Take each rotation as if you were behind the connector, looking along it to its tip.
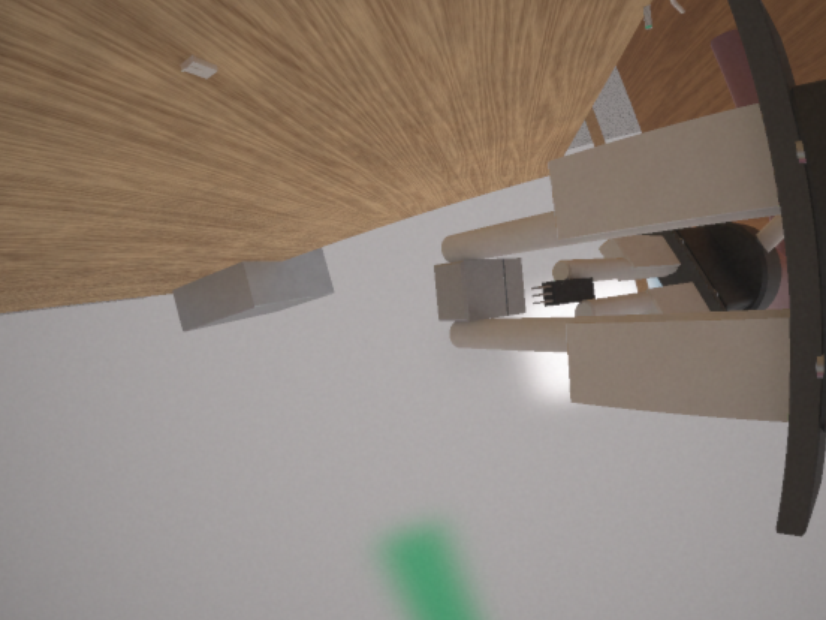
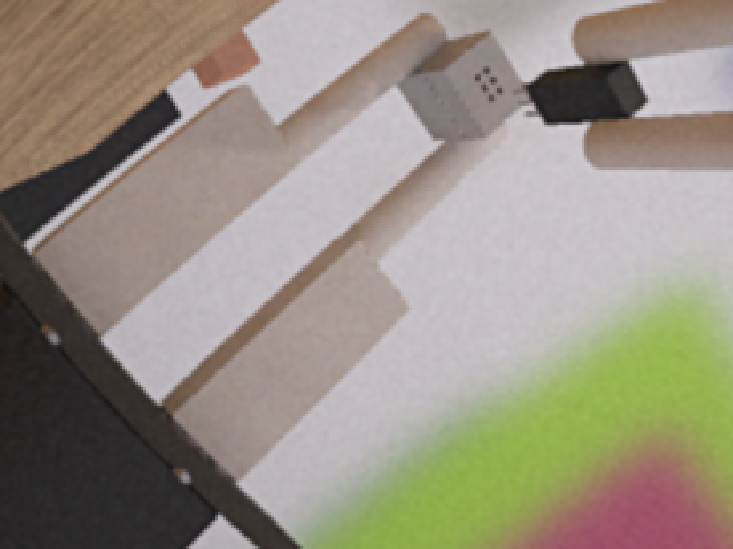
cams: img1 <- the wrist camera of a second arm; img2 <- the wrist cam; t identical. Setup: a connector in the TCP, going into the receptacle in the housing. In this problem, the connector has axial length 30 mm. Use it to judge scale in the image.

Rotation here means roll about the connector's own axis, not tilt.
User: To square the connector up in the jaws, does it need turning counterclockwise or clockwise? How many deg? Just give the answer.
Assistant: 28° clockwise
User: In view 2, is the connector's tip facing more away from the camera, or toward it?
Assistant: away
